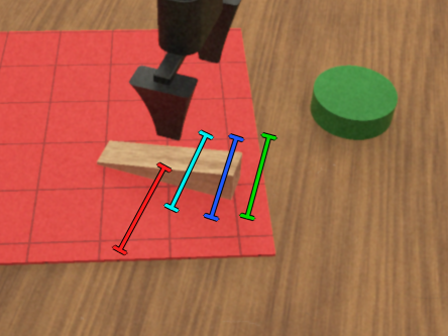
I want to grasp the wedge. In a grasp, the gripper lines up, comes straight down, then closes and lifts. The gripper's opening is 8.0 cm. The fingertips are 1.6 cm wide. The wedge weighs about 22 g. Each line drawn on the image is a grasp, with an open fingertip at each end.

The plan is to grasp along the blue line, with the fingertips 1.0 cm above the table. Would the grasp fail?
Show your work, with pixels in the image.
Open fingertips: [211, 217] and [236, 137]
Way in: clear.
The fingers overlap it by 1.6 cm from their tips.
Width at the pads: 2.4 cm
Once gripped, the pads press on it head-on.
Weight: about 22 g
Center of mass: [186, 167], 3.0 cm horizontally from the middle of where it's gripped
The pads can hold that.
Answer: No
